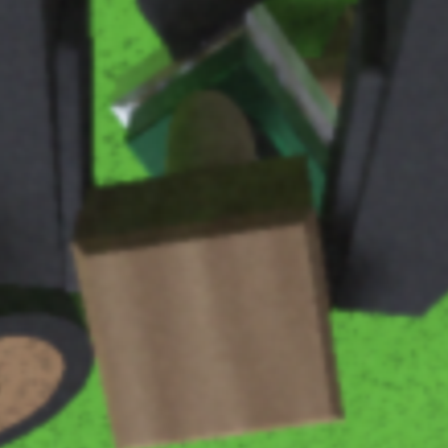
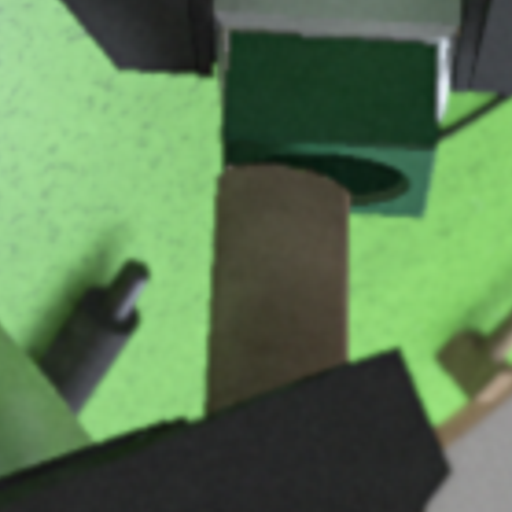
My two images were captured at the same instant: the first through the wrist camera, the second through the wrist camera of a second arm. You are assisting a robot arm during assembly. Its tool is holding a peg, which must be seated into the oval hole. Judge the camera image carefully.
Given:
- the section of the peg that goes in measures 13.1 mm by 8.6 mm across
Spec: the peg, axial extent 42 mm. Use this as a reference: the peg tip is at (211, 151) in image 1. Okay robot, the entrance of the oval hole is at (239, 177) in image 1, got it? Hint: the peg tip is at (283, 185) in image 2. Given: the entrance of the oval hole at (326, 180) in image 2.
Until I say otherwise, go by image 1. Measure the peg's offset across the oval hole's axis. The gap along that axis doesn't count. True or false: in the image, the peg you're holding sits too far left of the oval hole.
True
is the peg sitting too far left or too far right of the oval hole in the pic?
too far left
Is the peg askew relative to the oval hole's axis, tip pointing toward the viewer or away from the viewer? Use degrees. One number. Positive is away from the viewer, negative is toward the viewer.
-2
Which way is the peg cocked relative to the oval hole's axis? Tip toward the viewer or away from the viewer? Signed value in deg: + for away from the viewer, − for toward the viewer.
-2
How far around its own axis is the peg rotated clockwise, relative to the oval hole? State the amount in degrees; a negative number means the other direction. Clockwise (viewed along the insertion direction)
26
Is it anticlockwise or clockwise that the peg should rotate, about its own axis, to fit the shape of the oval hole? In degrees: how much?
26° anticlockwise
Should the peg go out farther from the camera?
Yes
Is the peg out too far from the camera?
No
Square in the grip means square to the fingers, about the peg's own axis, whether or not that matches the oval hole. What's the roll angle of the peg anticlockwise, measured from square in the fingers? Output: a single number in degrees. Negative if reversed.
14
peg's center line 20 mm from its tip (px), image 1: (211, 229)
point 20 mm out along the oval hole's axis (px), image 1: (239, 249)
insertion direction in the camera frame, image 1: [0.03, -0.41, 0.91]
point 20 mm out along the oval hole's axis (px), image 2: (313, 392)
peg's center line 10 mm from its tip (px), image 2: (280, 287)
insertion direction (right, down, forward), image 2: [0.06, -0.87, 0.48]
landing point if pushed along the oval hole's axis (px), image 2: (283, 181)
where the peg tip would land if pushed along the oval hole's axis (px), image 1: (211, 150)
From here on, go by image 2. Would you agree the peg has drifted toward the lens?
No
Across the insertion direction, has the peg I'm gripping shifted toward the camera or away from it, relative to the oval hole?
It has shifted away from the camera.
